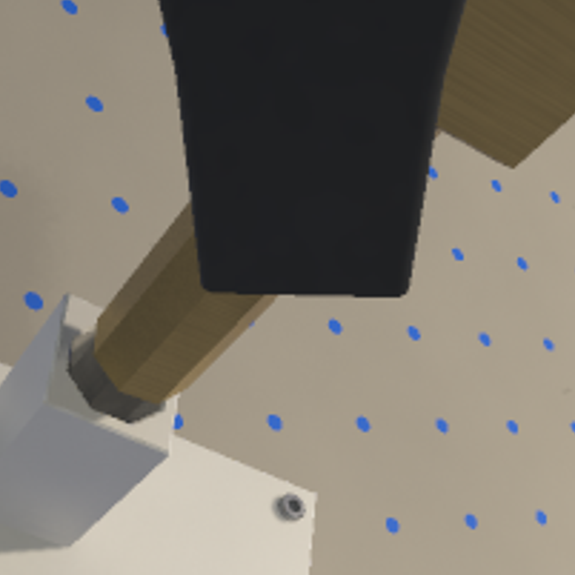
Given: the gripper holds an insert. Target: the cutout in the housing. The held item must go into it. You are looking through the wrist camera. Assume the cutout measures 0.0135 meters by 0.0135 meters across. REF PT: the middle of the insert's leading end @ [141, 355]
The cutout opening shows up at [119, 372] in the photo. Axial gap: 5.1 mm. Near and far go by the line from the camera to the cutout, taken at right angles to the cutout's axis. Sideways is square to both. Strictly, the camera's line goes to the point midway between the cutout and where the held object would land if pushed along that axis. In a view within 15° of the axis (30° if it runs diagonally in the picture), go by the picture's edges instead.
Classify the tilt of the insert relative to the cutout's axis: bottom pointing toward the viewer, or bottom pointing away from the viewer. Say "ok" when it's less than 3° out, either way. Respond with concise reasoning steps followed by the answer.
Bottom at [141, 355]
10 mm back along its center line: [176, 316]
If it were straight, that would be at [176, 316]
The difference has a component of 0.0 px toward the viewer
At about 5.93 px/mm, that's 0.0 / 5.93 = 0.0 mm
Its top leans asin(0.0 / 10) = 0° that way
Final answer: ok
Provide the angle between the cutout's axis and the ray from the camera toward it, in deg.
40
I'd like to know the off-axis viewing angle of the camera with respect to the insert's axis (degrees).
41
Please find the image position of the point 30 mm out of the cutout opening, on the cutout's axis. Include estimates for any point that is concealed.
[231, 245]
